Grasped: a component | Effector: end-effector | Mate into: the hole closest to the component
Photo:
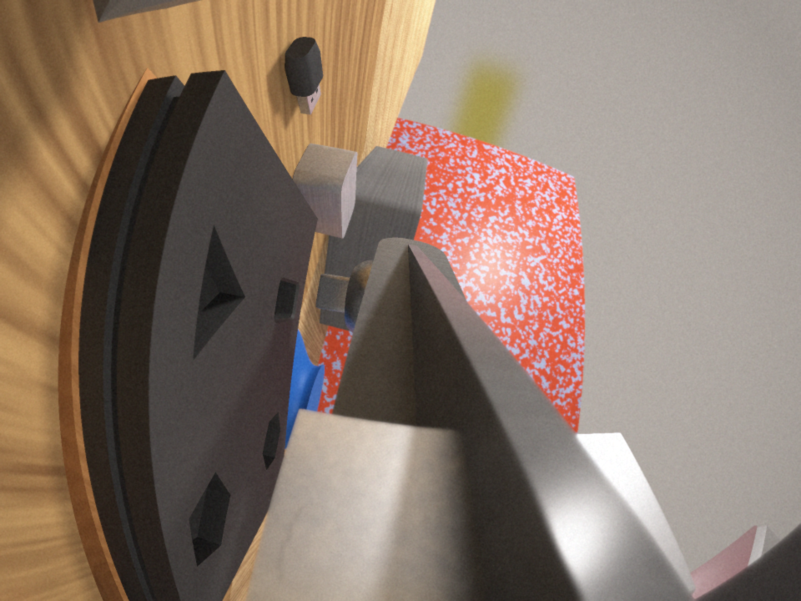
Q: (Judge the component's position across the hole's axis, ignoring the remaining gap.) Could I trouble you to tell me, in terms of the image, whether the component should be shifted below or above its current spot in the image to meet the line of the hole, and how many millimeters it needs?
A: Below, 5.0 mm
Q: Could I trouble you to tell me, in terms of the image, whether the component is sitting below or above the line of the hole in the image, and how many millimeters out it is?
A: Above, 5.0 mm
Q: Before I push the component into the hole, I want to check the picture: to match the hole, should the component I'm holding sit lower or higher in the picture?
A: lower
